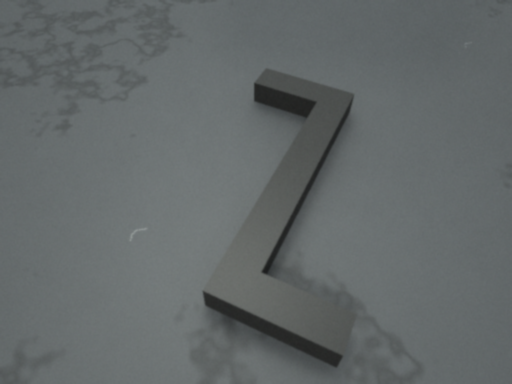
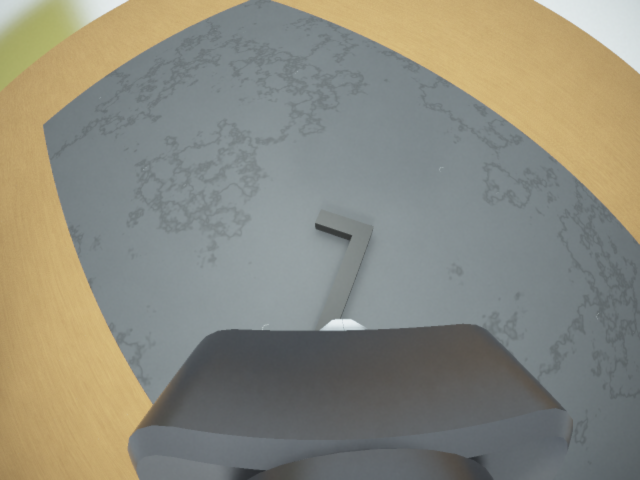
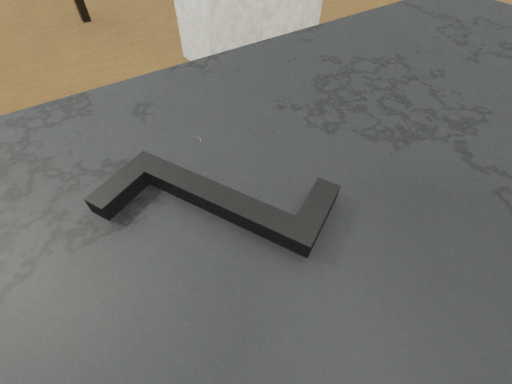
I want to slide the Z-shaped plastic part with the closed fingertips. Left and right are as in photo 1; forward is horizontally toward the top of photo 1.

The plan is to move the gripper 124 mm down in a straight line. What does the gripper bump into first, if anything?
The Z-shaped plastic part
